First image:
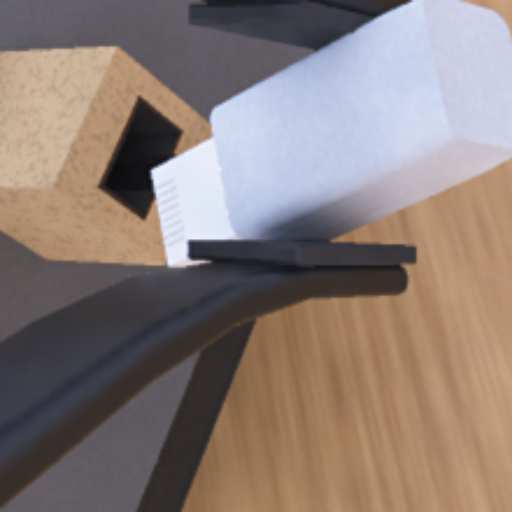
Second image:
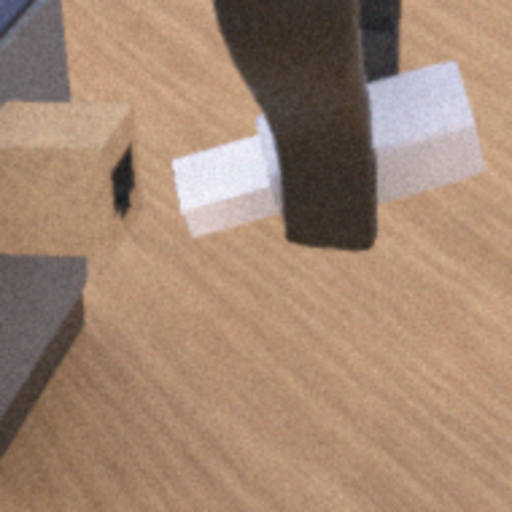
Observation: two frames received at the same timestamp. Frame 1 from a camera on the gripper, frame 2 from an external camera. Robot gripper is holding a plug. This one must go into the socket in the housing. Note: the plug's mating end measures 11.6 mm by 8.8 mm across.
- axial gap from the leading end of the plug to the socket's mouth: 12.2 mm
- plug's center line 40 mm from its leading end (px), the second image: (422,129)
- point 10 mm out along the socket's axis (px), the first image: (199,158)
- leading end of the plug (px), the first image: (182,220)
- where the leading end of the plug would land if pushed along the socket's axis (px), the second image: (108,197)
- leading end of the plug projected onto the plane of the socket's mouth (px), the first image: (110,218)
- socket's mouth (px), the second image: (123,179)

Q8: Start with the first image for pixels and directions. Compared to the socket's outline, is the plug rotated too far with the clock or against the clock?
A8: against

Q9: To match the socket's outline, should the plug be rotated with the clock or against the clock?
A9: with
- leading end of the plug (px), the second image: (181,199)

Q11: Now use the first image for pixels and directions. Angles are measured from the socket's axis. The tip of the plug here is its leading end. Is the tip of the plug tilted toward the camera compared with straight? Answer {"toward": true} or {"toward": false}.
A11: {"toward": false}

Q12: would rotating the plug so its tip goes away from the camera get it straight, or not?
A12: no

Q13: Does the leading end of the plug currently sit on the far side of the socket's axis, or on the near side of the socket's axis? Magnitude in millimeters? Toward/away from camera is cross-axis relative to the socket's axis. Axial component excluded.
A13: near side, 5.0 mm

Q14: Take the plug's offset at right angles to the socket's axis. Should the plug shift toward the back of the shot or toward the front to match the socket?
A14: Toward the back
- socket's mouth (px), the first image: (141,158)
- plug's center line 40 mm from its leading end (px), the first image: (423,100)
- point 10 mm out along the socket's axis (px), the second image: (181,181)

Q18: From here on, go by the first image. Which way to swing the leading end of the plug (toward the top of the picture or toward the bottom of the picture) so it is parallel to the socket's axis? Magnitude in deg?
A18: up, 19°

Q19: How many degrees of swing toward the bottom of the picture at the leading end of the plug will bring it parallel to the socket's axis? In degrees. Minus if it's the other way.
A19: -19

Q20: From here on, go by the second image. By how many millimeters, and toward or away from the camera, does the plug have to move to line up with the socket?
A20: 8.4 mm away from the camera.

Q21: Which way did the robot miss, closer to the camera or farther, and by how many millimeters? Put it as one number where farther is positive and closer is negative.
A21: -8.4 mm
